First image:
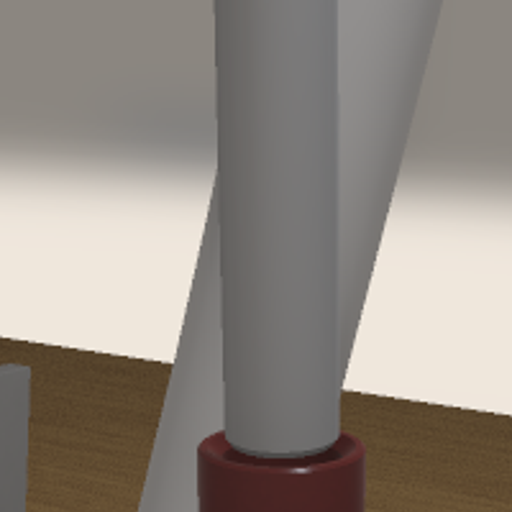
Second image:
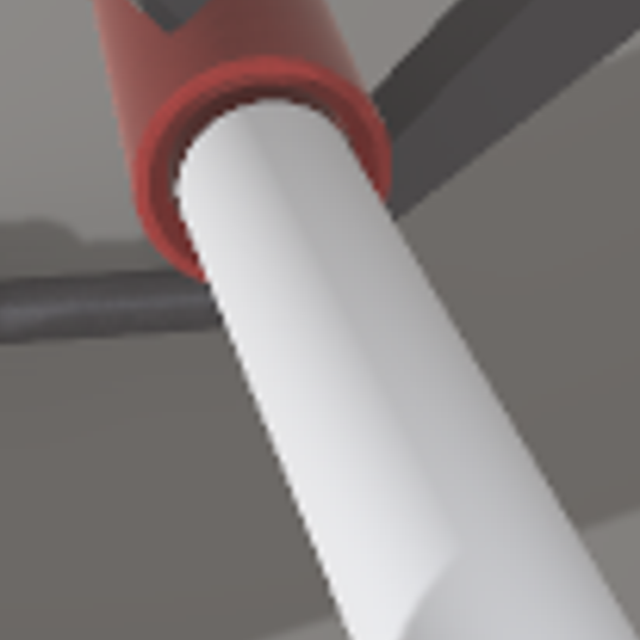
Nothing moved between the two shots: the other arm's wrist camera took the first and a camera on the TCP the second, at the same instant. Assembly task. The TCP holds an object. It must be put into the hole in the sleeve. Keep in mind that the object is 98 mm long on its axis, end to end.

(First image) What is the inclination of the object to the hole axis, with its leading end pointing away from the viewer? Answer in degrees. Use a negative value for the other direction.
+3
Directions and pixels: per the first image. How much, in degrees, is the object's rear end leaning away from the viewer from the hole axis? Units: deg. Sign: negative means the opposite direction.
-3
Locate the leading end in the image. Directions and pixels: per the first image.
[282, 440]
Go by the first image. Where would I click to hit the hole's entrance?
[281, 444]
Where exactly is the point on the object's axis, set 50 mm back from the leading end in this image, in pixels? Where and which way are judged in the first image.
[276, 44]
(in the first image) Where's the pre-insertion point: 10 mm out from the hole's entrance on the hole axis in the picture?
[281, 368]
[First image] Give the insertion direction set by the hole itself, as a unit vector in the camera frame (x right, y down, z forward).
[0.00, 0.99, 0.12]
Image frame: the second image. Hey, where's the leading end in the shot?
[265, 179]
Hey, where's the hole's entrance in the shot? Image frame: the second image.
[264, 178]
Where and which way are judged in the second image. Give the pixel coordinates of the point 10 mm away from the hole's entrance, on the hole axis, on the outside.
[281, 229]
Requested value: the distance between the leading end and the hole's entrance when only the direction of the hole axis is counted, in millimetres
0.5 mm
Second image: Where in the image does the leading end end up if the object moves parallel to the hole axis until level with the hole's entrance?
[264, 177]
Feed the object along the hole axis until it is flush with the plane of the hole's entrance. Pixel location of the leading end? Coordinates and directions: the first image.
[282, 444]
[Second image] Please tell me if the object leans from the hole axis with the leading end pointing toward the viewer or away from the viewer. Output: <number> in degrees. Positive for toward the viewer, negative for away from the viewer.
-1
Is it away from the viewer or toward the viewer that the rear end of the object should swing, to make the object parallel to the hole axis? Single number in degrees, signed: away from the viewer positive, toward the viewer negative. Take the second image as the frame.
+1
